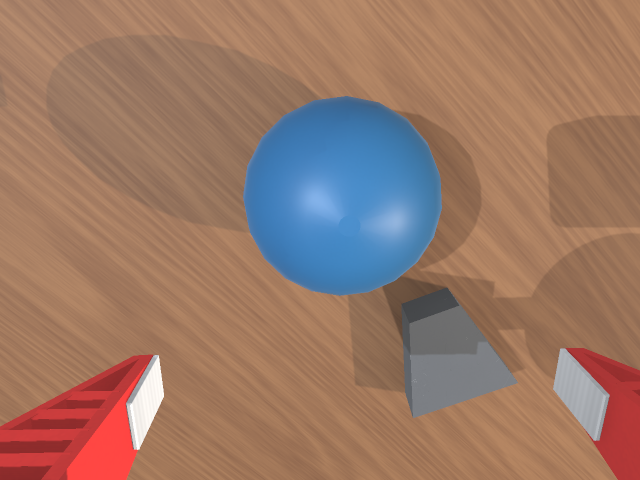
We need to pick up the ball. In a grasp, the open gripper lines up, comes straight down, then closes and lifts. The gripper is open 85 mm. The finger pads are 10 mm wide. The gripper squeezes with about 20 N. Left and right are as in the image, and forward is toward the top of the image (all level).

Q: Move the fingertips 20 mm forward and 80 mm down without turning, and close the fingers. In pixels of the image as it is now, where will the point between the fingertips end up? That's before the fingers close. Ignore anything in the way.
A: (340, 196)

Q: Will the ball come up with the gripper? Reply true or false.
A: true
